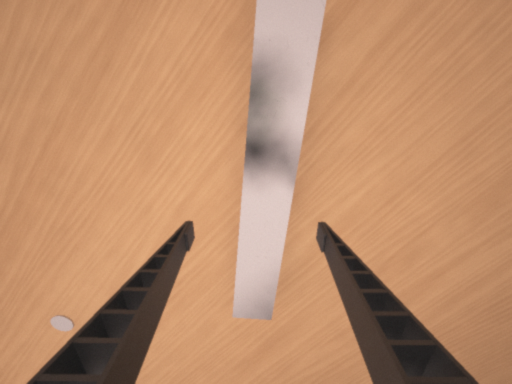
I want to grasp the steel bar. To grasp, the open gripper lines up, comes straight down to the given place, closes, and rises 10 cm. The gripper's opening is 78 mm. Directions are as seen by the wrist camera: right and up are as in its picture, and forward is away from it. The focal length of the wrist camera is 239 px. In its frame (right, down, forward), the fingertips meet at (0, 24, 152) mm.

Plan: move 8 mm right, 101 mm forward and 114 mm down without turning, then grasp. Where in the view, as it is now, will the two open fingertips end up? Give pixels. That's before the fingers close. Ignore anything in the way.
(226, 322) and (300, 322)

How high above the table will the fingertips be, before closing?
16 mm

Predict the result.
The fingers miss it, and close on air.

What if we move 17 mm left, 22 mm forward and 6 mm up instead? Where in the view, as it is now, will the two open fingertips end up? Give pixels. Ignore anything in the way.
(179, 216) and (286, 217)

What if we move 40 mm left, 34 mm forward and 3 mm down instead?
(153, 226) and (254, 226)

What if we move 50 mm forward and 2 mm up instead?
(209, 218) and (301, 219)

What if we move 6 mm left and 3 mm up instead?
(185, 224) and (307, 225)

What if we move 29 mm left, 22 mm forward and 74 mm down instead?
(162, 326) and (269, 327)

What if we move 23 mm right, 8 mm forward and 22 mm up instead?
(232, 194) and (348, 195)

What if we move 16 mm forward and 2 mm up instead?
(199, 223) and (311, 224)
